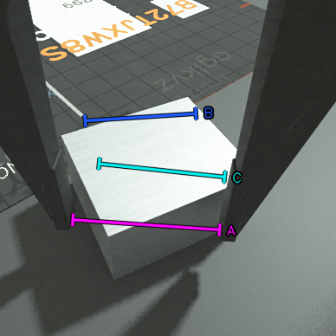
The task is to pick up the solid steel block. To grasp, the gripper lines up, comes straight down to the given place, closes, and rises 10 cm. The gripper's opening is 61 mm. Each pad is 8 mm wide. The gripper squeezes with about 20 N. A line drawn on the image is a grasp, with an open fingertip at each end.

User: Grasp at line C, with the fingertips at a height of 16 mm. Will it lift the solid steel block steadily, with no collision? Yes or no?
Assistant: No
